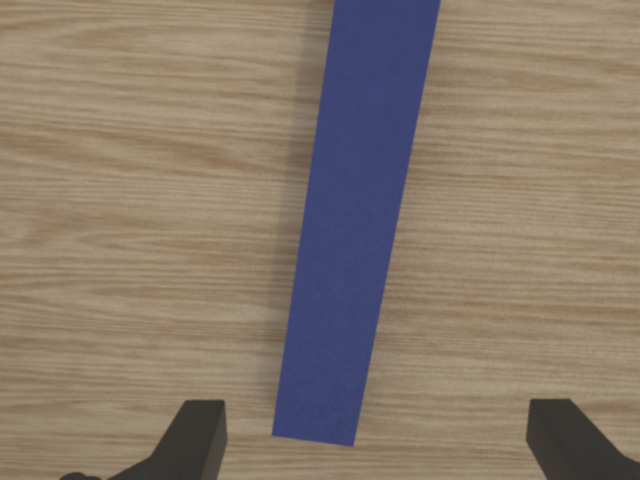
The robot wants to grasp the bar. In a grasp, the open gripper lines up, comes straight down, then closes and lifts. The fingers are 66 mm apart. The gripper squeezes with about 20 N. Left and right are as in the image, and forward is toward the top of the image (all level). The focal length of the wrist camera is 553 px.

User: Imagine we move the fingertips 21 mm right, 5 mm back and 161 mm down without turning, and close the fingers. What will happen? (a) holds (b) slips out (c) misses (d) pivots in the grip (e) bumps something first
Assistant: e
